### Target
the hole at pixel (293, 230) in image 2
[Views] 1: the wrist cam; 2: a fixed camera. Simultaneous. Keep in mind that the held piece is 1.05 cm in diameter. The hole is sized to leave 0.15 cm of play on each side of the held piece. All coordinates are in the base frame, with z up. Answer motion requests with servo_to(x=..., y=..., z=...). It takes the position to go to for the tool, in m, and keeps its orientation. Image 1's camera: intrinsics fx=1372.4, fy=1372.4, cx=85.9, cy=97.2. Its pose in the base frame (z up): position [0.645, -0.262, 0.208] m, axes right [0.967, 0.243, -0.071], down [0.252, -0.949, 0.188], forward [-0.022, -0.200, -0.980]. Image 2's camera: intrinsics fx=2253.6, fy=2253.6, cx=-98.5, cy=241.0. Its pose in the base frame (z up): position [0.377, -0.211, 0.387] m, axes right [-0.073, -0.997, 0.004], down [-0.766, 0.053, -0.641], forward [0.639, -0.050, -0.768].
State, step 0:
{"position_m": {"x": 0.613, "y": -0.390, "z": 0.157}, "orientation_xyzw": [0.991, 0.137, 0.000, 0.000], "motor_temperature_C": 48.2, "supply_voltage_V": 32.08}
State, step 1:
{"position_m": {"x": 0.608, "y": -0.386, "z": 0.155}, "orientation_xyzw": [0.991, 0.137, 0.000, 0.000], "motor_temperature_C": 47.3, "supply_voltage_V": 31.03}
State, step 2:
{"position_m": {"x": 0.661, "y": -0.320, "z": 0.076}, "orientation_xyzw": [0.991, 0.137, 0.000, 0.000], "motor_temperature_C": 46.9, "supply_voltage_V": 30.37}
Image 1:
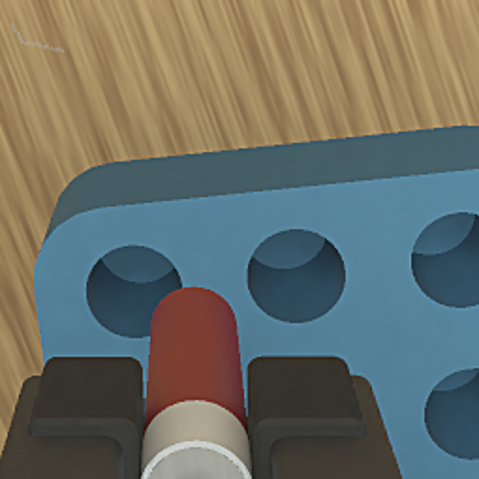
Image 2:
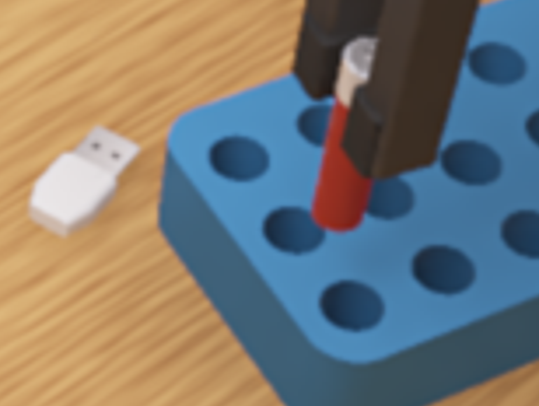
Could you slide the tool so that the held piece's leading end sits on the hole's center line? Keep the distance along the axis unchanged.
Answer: servo_to(x=0.675, y=-0.317, z=0.076)
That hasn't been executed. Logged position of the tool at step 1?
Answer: {"x": 0.608, "y": -0.386, "z": 0.155}
